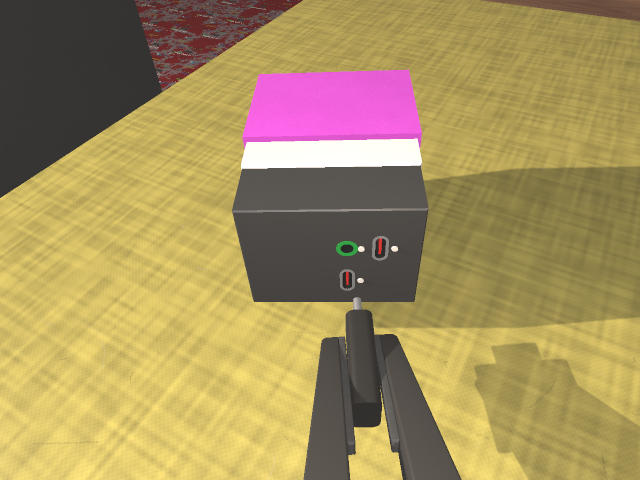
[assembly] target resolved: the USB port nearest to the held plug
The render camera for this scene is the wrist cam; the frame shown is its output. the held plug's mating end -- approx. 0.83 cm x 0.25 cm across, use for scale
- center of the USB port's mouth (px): [347, 280]
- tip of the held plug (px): [356, 304]
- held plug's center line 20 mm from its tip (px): [361, 360]
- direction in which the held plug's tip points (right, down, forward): [-0.01, -0.70, 0.71]
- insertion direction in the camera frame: [0.04, -0.71, 0.71]
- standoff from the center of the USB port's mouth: 8 mm
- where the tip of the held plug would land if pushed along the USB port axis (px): [356, 283]
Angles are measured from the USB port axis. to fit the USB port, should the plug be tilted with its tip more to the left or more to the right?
right
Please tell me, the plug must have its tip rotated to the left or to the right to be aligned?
To the right.
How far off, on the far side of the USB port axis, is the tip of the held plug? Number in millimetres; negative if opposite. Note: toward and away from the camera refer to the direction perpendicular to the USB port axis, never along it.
2
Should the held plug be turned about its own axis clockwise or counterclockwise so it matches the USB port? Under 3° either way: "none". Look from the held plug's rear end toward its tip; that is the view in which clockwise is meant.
none
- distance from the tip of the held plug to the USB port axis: 4 mm
